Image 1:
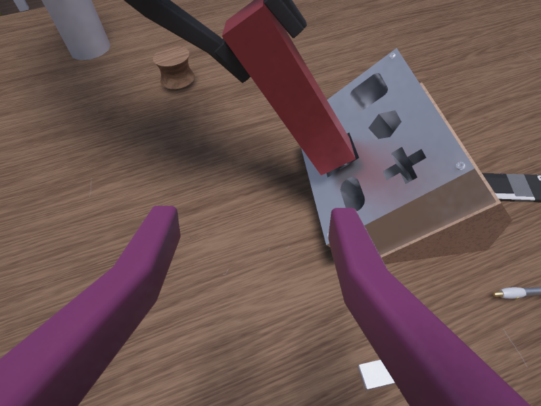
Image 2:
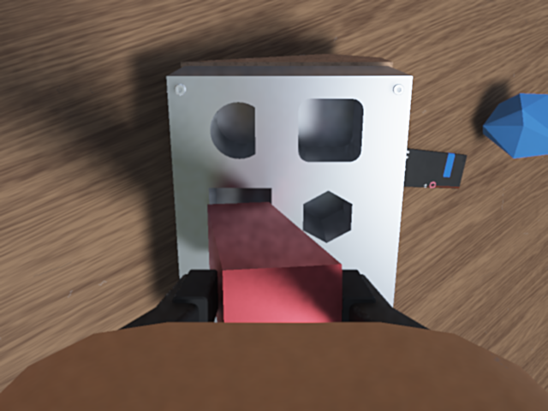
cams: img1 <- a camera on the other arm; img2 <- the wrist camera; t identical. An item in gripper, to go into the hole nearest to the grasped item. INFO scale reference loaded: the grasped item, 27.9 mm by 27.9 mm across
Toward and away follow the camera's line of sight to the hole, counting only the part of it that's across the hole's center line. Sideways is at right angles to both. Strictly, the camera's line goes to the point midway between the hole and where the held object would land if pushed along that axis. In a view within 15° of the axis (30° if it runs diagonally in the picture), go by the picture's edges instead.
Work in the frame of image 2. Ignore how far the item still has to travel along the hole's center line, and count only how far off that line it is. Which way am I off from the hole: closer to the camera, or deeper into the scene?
Deeper into the scene.
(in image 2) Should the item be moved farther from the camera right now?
No
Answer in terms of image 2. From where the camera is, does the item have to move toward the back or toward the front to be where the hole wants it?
front
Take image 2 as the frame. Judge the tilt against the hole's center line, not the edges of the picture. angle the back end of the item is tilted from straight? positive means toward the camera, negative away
+13°
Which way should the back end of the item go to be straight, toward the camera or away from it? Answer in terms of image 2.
Away from the camera, by 13°.
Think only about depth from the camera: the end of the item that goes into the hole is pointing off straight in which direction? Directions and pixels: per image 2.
Away from the camera
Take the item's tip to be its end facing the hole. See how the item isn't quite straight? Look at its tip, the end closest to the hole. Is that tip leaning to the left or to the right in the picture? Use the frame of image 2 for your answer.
Left
